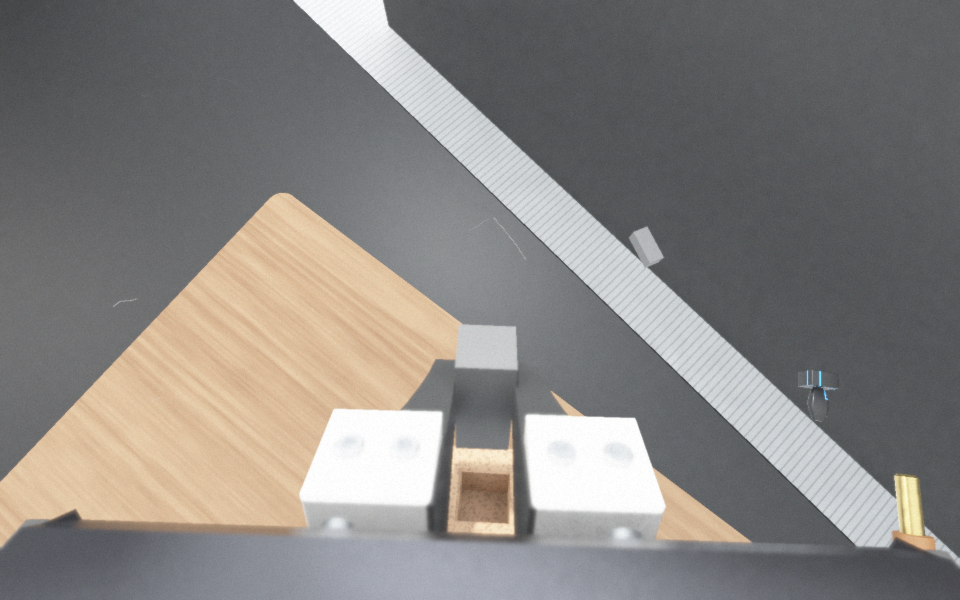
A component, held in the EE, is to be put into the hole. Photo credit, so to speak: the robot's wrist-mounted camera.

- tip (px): (482, 427)
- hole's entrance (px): (484, 495)
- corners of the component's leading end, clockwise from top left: (458, 405), (507, 407), (508, 450), (455, 448)
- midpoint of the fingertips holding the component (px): (485, 368)
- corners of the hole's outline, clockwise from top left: (461, 470), (510, 473), (509, 522), (457, 519)
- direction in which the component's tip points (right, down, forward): [-0.03, 0.76, 0.65]
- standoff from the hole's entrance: 27 mm
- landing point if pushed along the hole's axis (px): (480, 479)
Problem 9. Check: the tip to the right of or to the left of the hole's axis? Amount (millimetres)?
left, 1 mm
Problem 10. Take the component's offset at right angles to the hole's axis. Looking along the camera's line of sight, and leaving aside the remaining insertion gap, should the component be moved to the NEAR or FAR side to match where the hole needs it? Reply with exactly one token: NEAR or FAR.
NEAR
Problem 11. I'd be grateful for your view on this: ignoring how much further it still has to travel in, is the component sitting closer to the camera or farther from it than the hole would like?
farther
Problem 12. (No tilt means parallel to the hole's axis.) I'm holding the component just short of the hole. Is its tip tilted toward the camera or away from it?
Toward the camera.
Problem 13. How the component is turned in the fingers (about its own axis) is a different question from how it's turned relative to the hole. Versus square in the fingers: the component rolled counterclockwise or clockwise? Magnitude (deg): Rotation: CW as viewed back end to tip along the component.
counterclockwise, 0.1 degrees
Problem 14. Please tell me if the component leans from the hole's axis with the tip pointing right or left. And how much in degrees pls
left, 0.5 degrees
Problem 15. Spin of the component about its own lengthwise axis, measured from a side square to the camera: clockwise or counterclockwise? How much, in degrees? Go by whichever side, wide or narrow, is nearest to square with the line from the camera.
counterclockwise, 1.2 degrees
